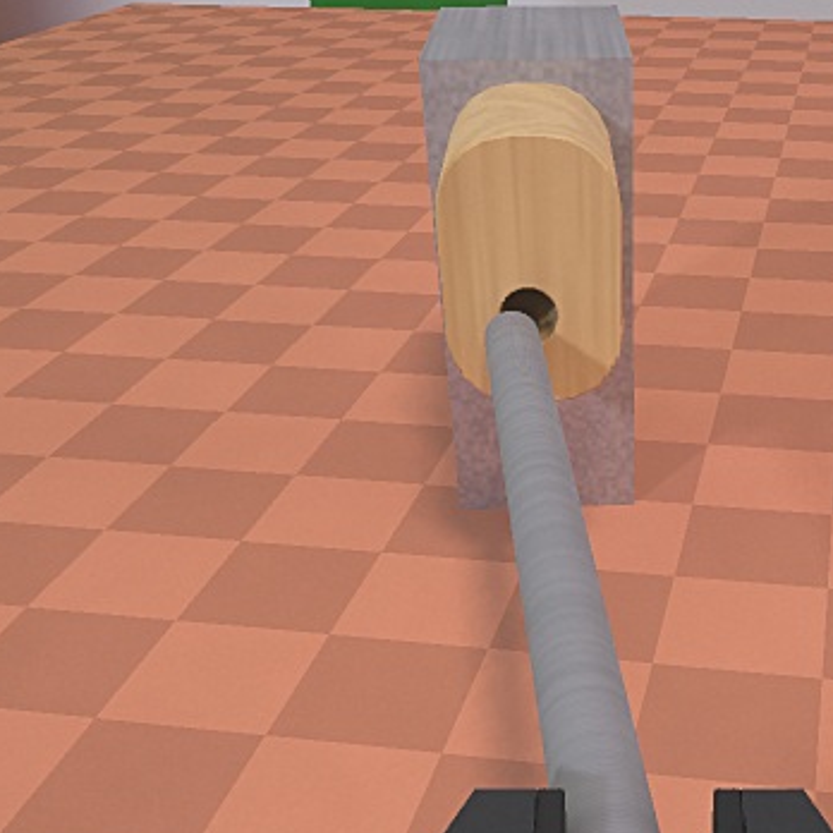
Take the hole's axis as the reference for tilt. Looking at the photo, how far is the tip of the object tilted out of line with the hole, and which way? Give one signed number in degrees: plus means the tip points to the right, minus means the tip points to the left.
-5°
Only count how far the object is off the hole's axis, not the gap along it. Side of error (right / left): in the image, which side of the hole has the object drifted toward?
Left
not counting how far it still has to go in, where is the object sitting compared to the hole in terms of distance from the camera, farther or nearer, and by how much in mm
farther, 2.5 mm
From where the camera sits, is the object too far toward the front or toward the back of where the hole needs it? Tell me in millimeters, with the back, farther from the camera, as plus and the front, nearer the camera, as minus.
+2.5 mm
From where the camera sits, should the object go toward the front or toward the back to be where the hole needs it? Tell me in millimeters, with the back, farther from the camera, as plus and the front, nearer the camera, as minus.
-2.5 mm
